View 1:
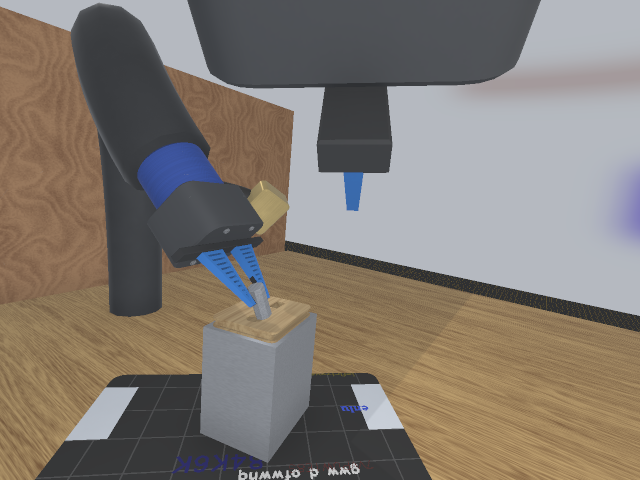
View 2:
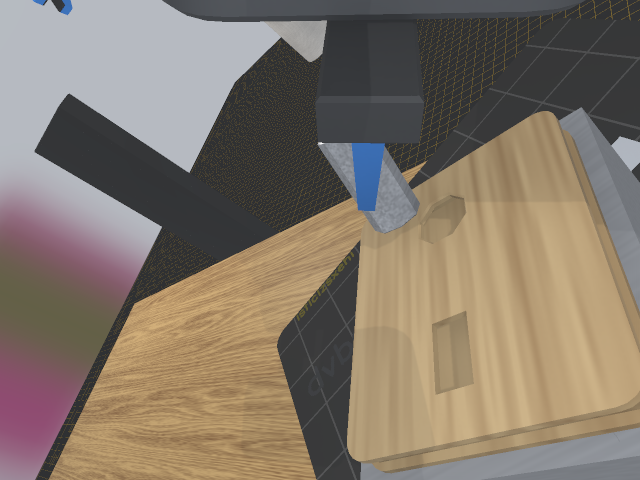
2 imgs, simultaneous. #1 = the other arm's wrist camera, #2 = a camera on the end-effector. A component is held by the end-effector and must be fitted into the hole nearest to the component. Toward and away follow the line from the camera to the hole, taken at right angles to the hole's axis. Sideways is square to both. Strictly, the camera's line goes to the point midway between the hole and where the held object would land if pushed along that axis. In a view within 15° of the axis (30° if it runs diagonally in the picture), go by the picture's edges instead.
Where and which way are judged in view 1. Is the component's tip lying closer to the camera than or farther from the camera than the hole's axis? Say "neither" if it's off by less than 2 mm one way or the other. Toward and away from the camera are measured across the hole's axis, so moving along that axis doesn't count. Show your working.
View 1: tip at [263, 315], hole at [254, 318]
View 2: tip at [398, 218], hole at [440, 217]
Let g be the gap along the axis, d the offset away from view 1's camera, and s the offset to the right in view 1
s ≈ 7.3 mm
In view 1 it looks 2.5 mm out along the axis: 0.92 g + 0.39 d - 0.01 s = 2.5
In view 2 it looks 8.1 mm out along the axis: 0.8 g - 0.6 d - 0.01 s = 8.1
Solving: g = 5.5 mm, d = -6.3 mm
=> closer
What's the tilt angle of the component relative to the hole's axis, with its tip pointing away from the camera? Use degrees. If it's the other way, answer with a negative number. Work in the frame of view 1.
12
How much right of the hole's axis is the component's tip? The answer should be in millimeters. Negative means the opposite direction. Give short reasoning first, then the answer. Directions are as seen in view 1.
Tip at [263, 315], hole at [254, 318]
Gap along the axis ≈ 5.4 mm
Pushed straight in, it lands at [263, 321]
Its miss has a component of 8.7 px right
Scale that way ≈ 1.2 px/mm
Offset = 8.7 / 1.2 = 7.2 mm
=> 7.2
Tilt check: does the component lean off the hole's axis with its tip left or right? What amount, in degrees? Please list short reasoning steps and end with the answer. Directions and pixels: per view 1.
Tip at [263, 315]
20 mm back along its center line: [258, 295]
If it were straight, that would be at [265, 292]
The difference has a component of 7.1 px left
At about 1.24 px/mm, that's 7.1 / 1.24 = 5.7 mm
Its back end leans asin(5.7 / 20) = 17° that way, so its tip points right
=> 17° right
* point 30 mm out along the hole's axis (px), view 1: [256, 284]
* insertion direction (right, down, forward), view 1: [-0.09, 0.98, 0.17]
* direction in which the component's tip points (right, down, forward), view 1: [0.17, 0.90, 0.40]
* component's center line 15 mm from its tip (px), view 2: [368, 172]
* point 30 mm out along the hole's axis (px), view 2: [359, 147]
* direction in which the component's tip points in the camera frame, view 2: [0.56, 0.77, 0.31]
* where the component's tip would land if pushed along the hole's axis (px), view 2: [411, 228]
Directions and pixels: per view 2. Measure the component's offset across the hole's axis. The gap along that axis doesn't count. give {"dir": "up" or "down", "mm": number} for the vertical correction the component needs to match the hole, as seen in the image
{"dir": "up", "mm": 7.1}
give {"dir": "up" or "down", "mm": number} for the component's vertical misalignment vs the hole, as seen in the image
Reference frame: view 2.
{"dir": "down", "mm": 7.1}
